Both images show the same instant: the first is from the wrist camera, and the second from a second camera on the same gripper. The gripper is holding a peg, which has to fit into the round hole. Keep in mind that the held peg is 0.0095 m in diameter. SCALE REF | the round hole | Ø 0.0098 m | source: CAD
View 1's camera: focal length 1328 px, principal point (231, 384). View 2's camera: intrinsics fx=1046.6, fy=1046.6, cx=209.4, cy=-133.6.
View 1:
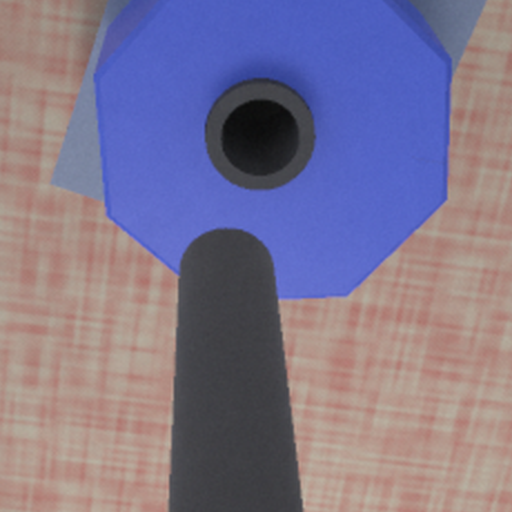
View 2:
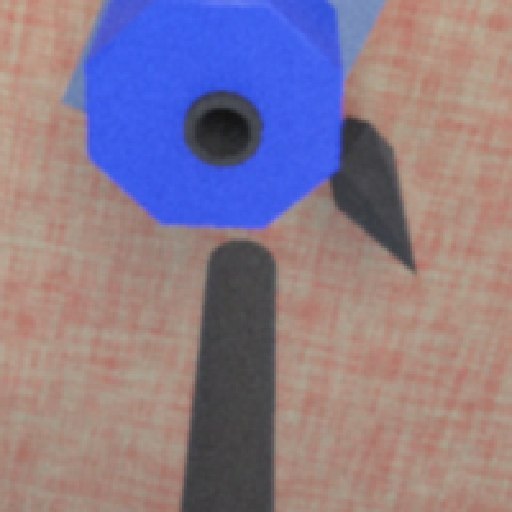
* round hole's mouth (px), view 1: (260, 137)
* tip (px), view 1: (226, 272)
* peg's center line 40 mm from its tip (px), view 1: (234, 486)
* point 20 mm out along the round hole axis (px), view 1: (267, 191)
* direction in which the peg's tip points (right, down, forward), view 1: [-0.02, -0.46, 0.89]
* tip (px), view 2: (242, 269)
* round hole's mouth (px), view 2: (222, 132)
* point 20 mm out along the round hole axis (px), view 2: (215, 201)
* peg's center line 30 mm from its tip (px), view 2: (231, 450)
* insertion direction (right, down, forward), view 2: [0.07, -0.28, 0.96]
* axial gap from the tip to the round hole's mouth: 38.1 mm
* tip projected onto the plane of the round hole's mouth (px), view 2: (250, 124)
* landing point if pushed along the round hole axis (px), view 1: (222, 154)
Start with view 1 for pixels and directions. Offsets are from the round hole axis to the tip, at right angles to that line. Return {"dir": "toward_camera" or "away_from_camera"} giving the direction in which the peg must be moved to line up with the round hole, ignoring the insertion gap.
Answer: {"dir": "toward_camera"}
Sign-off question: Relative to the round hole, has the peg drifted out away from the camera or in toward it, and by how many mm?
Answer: Out away from the camera, 1.7 mm
